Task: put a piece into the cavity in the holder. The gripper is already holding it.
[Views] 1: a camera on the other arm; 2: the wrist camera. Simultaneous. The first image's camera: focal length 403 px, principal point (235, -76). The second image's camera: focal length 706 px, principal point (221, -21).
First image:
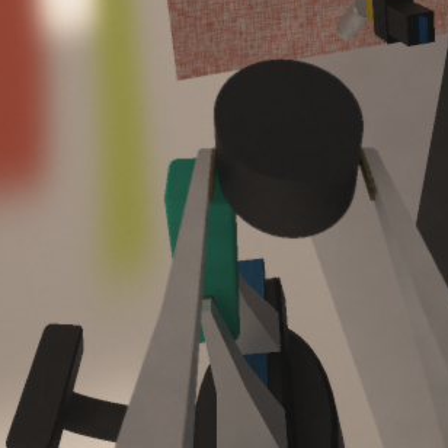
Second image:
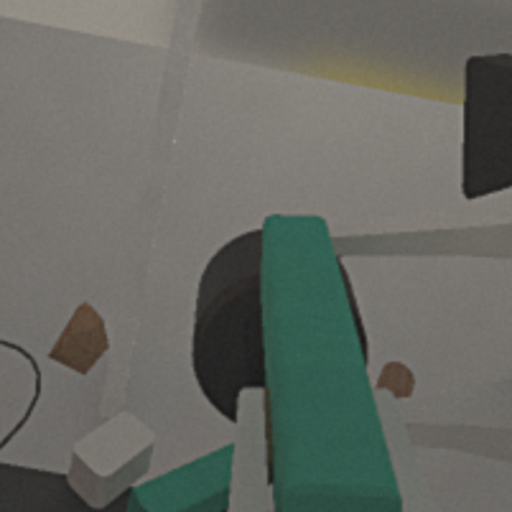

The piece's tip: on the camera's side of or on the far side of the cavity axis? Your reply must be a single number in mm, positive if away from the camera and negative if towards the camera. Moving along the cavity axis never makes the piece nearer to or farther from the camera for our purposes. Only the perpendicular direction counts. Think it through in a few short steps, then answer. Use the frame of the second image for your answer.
The second image: leading end at (293, 256), cavity at (283, 359)
The first image: leading end at (200, 178), cavity at (285, 170)
Let g be the gap along the axis, d the offset away from the second image's camera, and s the offset to the right in the second image
s ≈ 5.9 mm
In the second image it looks -23.7 mm out along the axis: 0.58 g + 0.82 d - 0.02 s = -23.7
In the first image it looks -28.9 mm across the axis (right is positive): 1.0 d + 0.03 s = -28.9
Solving: g = 0.5 mm, d = -29.1 mm
=> -29.1
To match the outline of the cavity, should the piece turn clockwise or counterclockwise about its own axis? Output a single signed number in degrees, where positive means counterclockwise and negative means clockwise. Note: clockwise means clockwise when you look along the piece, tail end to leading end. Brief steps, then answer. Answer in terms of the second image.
Across its leading end, its midline runs from (264, 255) to (322, 257)
Matched to the cavity, that would run from (264, 256) to (322, 256)
So it's rolled about 2° clockwise
=> 2
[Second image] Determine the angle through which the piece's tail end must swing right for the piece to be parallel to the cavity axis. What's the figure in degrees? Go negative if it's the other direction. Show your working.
Leading end at (293, 256)
50 mm back along its center line: (313, 387)
If it were straight, that would be at (313, 387)
The difference has a component of 0.0 px right
At about 5.16 px/mm, that's 0.0 / 5.16 = 0.0 mm
Its tail end leans asin(0.0 / 50) = 0° that way
=> 0
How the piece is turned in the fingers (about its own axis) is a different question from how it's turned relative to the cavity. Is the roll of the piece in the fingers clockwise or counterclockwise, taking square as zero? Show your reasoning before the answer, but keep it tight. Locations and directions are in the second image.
Across its leading end, its midline runs from (264, 255) to (322, 257)
Square in the fingers, that would run from (264, 256) to (322, 256)
So it's rolled about 2° clockwise
=> clockwise
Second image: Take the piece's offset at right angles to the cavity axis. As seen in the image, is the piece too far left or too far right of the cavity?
Too far right
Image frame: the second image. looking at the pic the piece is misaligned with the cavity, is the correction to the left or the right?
to the left
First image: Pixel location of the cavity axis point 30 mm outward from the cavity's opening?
(283, 225)
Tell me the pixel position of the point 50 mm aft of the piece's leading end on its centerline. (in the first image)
(207, 265)
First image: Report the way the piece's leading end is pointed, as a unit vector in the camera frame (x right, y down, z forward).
[-0.02, -0.92, -0.38]
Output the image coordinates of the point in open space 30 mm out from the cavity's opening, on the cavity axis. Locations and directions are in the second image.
(292, 446)
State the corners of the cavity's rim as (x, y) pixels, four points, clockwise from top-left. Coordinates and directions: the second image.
(248, 314), (319, 314), (319, 404), (249, 404)
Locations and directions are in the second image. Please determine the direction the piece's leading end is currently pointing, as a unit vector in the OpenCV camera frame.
[0.02, -0.12, 0.99]
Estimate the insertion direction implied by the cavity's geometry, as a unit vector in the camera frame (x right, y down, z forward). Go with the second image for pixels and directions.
[0.02, -0.12, 0.99]
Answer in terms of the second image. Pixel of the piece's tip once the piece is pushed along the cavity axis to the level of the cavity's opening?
(293, 256)
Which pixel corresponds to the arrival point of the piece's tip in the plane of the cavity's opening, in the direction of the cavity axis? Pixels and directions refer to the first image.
(200, 178)
